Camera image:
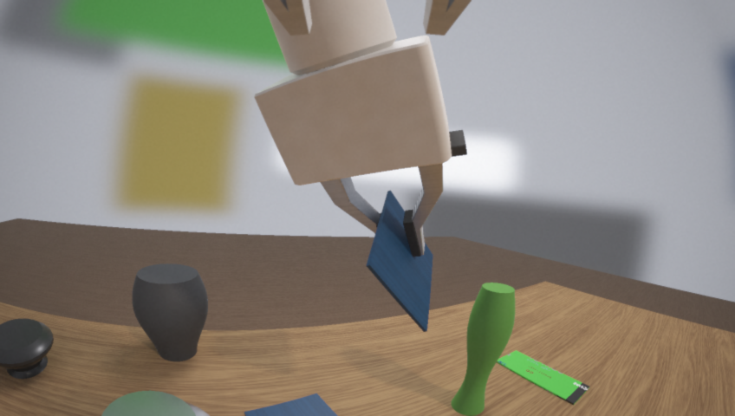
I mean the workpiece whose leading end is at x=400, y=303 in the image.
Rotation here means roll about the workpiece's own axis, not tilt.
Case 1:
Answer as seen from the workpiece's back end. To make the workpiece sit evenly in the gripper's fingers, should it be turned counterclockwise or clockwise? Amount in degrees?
17.1° counterclockwise

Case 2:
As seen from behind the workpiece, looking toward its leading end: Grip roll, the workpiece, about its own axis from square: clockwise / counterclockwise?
clockwise

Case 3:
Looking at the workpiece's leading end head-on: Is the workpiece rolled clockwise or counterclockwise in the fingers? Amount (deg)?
17.1° counterclockwise

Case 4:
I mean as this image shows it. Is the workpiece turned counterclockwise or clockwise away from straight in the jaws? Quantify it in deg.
17.1° counterclockwise
